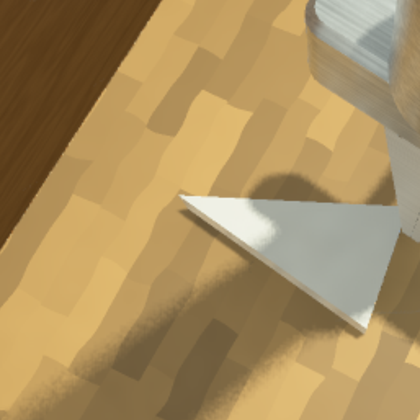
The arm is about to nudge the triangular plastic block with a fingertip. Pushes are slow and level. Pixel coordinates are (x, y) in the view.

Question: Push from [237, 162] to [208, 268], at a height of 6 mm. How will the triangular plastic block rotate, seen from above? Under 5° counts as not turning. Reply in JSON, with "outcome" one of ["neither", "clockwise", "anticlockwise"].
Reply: {"outcome": "anticlockwise"}
